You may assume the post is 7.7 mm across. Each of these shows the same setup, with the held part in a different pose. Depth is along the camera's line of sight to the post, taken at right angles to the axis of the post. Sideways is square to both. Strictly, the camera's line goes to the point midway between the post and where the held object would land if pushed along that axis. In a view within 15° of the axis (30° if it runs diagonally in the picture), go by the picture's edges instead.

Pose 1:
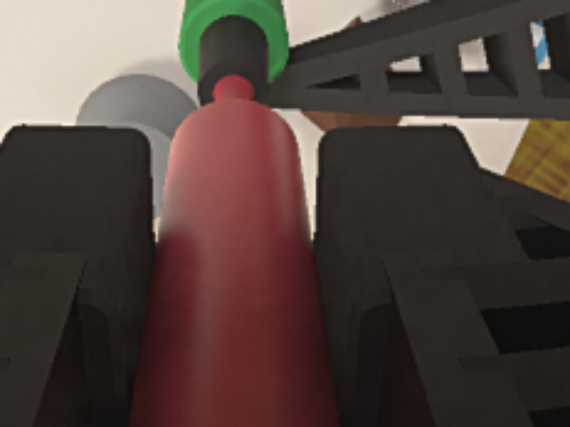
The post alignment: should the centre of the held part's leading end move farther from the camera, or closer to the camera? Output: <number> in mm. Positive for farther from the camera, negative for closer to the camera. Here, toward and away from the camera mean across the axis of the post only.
0
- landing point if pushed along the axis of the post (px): (234, 131)

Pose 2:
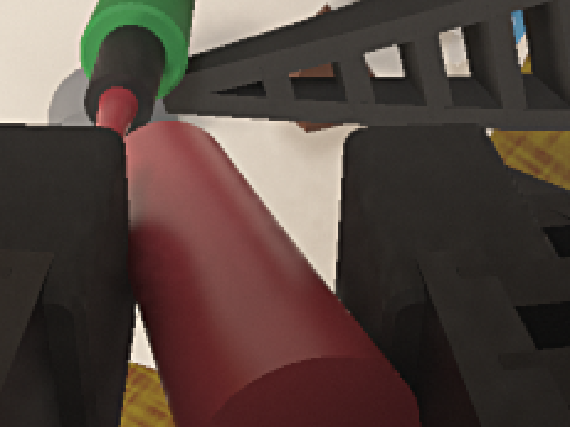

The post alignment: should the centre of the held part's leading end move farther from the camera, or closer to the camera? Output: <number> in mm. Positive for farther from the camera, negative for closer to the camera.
2
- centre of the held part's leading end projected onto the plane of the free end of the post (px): (172, 143)

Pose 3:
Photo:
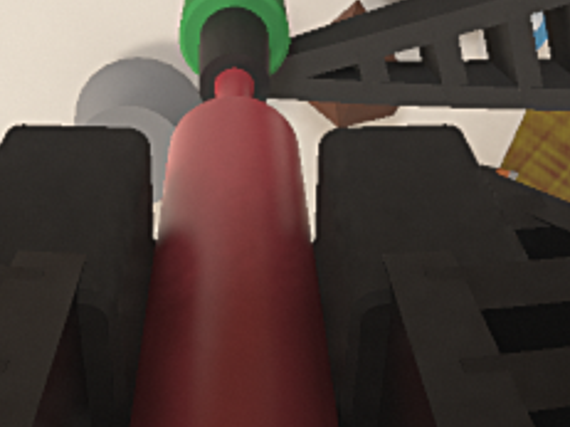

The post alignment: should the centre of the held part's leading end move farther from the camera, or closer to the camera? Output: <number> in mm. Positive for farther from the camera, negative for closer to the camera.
0
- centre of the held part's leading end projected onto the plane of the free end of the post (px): (234, 126)

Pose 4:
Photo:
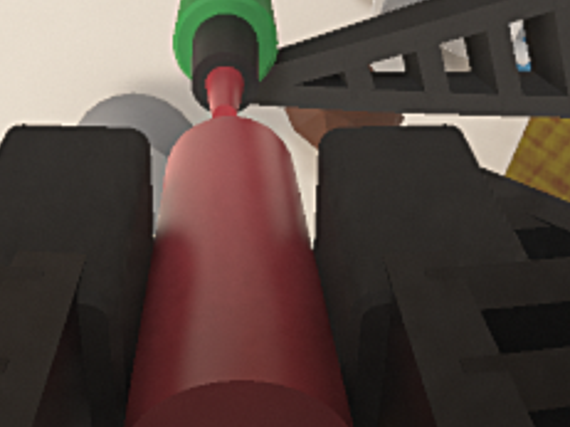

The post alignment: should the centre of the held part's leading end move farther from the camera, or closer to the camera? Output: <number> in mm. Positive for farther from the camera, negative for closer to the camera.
-1
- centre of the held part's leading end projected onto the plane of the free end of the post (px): (230, 128)

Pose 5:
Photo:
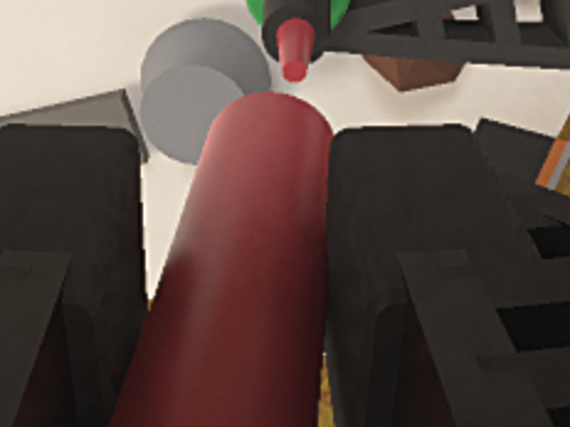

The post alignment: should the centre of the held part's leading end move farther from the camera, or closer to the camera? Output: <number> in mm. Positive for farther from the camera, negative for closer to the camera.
-2
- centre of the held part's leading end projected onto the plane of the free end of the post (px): (276, 89)

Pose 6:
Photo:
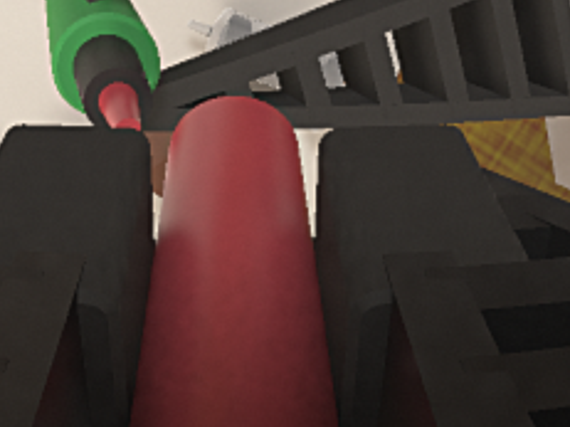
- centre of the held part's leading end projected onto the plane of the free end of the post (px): (215, 124)

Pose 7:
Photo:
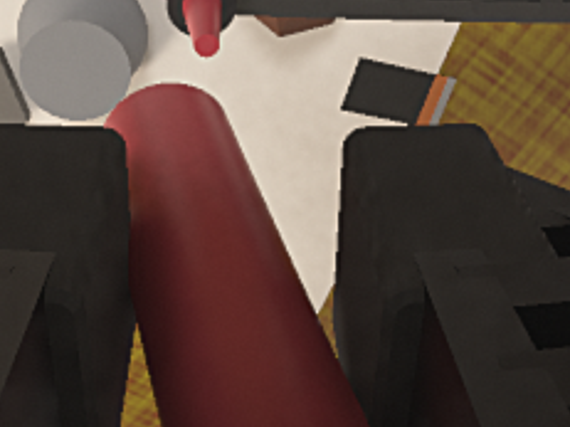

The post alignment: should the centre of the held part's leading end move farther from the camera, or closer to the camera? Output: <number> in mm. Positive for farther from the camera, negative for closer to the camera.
-3
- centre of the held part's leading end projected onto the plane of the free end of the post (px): (163, 81)

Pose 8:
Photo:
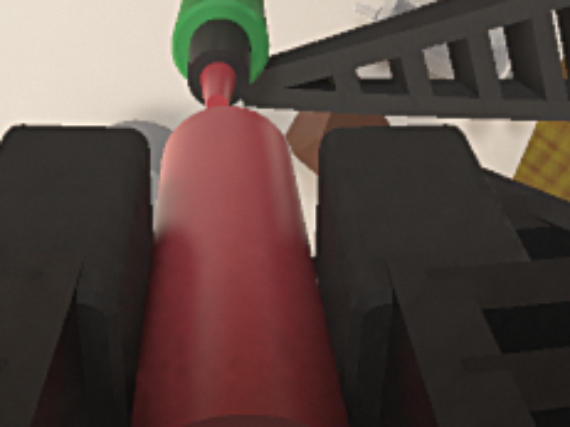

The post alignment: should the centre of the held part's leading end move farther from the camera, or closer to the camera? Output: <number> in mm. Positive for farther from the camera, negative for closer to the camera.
1
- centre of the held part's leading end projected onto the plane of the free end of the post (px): (228, 98)
